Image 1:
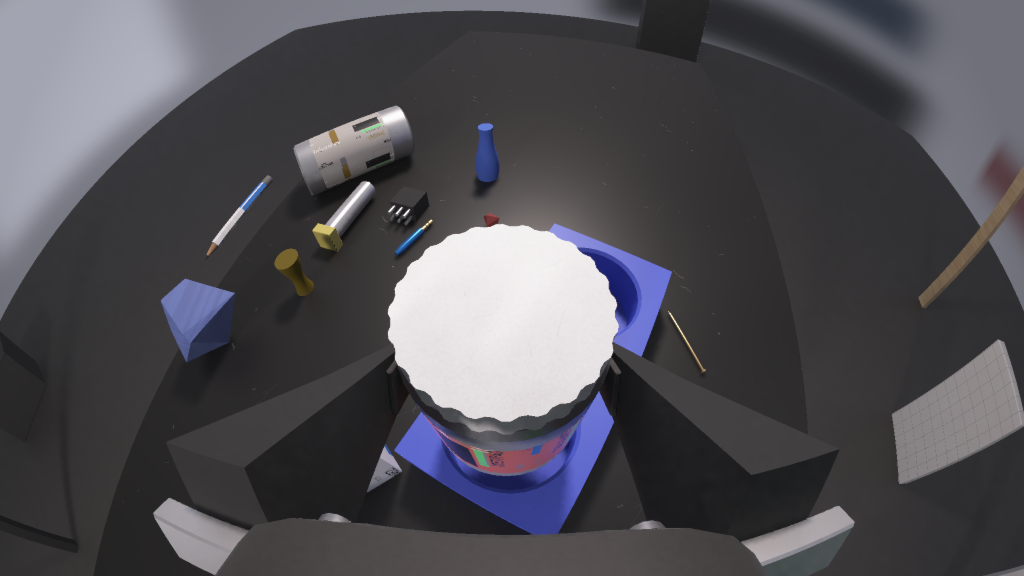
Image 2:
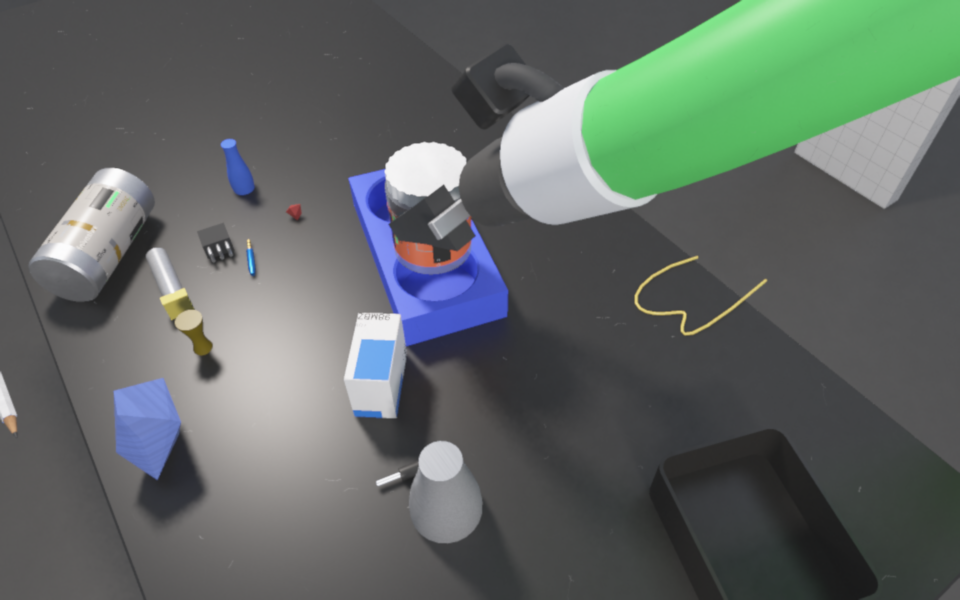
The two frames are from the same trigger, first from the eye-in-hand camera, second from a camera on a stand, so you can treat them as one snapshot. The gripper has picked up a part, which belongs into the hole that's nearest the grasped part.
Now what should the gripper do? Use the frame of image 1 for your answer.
It's lined up and straight, so push it straight in.
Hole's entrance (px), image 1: (510, 423)
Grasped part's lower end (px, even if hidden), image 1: (506, 407)
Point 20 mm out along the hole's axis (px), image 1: (510, 411)
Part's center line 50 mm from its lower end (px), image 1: (504, 359)
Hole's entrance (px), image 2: (436, 268)
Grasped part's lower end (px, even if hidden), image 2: (433, 247)
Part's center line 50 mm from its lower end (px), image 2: (429, 200)
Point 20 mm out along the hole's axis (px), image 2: (434, 251)
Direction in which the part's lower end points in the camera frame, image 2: [0.01, 0.64, 0.77]
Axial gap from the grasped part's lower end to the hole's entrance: 26.4 mm
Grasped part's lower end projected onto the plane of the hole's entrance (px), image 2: (435, 269)
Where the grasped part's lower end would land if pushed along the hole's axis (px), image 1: (507, 423)
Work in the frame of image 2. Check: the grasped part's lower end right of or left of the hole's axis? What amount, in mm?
Left, 1.2 mm
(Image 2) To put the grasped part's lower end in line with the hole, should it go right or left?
Right
